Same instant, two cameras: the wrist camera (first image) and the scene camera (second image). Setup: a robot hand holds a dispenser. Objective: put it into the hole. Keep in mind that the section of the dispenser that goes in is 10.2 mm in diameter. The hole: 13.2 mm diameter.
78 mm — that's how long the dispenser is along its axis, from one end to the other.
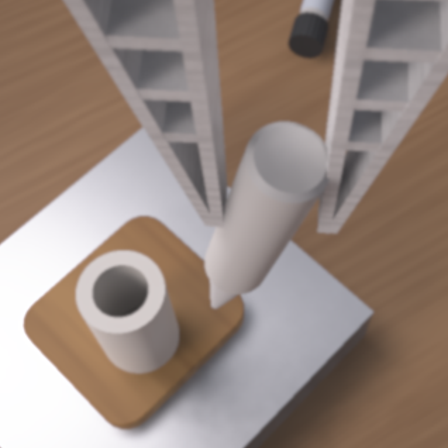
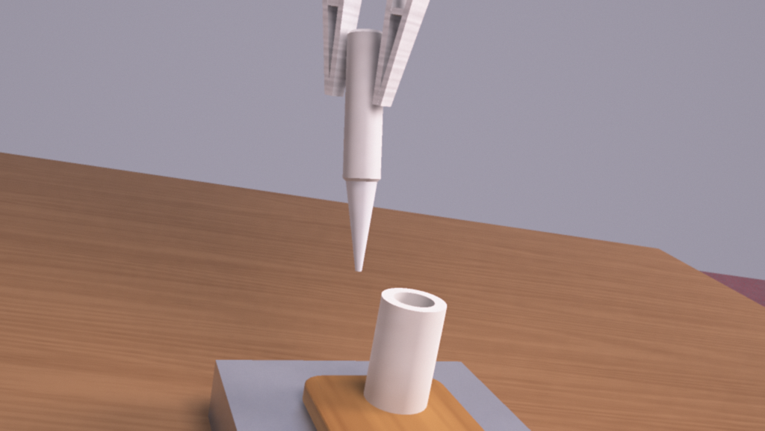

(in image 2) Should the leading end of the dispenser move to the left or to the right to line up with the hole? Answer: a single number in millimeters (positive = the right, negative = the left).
19.2

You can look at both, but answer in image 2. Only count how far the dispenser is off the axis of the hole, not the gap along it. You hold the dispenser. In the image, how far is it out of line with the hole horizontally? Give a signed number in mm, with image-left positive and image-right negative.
+19.2 mm

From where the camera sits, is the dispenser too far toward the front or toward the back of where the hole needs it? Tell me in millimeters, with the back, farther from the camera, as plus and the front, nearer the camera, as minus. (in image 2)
+12.3 mm

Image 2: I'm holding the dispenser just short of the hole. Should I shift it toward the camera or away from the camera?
I should shift it toward the camera.

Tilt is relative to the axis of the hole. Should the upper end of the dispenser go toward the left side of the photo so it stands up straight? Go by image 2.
No

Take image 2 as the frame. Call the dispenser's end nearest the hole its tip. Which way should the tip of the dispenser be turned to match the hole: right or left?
Left

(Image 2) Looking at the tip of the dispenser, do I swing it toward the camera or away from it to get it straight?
Away

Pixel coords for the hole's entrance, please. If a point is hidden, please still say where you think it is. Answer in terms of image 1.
(120, 290)

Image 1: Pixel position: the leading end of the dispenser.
(215, 304)

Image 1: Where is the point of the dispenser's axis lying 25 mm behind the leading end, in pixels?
(232, 271)

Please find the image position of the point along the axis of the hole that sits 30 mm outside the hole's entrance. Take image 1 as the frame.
(95, 235)

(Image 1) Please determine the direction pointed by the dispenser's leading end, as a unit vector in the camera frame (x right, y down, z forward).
[-0.19, 0.32, 0.93]

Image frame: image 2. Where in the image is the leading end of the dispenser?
(358, 271)

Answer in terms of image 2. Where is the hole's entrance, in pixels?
(414, 299)

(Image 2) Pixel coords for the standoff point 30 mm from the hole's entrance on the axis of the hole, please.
(432, 206)

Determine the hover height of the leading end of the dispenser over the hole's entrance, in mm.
2.2 mm

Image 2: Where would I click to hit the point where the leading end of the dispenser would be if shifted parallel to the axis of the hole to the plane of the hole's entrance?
(357, 277)

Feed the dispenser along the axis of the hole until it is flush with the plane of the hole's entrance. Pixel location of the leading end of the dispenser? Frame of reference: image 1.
(216, 307)

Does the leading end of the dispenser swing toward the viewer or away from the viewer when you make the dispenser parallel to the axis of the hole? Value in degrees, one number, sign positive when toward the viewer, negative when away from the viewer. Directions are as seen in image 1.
9

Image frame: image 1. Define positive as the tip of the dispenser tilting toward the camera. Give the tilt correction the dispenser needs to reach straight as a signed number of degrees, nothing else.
9

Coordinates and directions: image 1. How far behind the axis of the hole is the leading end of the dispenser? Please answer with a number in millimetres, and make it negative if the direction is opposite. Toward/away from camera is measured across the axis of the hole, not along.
-11.2

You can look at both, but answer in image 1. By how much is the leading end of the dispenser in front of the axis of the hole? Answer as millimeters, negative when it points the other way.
11.2
